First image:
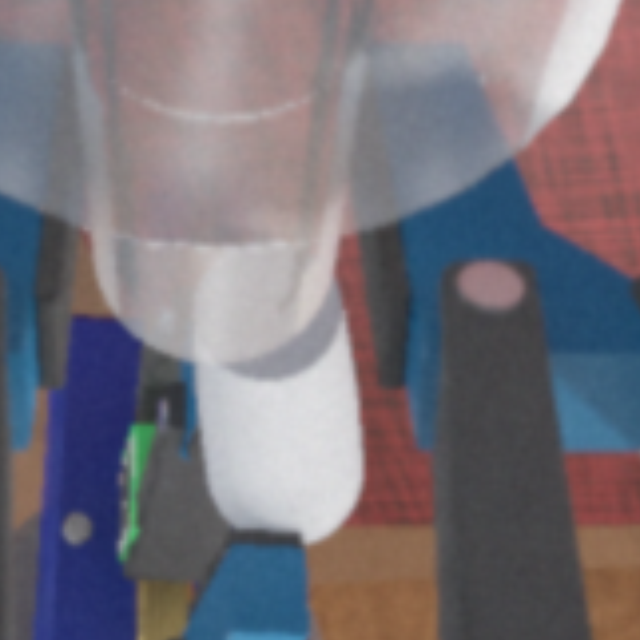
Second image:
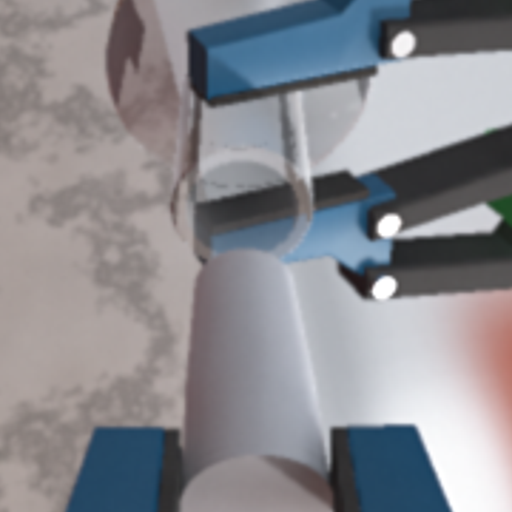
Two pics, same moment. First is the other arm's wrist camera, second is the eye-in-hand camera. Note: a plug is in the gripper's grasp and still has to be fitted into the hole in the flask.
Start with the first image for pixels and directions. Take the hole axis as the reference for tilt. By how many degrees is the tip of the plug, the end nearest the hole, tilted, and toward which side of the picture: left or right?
5° to the left
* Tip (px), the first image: (267, 308)
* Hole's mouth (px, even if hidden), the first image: (214, 246)
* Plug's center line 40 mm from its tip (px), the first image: (283, 453)
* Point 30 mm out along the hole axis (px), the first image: (211, 366)
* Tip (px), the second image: (243, 287)
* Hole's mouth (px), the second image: (242, 210)
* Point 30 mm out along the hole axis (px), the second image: (244, 316)
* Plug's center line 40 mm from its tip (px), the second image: (255, 483)
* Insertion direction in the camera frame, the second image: [0.00, -0.53, 0.85]
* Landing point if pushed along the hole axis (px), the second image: (242, 239)
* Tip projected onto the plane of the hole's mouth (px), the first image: (272, 247)
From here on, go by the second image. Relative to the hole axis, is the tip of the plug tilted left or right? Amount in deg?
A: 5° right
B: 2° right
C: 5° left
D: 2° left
D
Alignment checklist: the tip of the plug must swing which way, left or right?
right
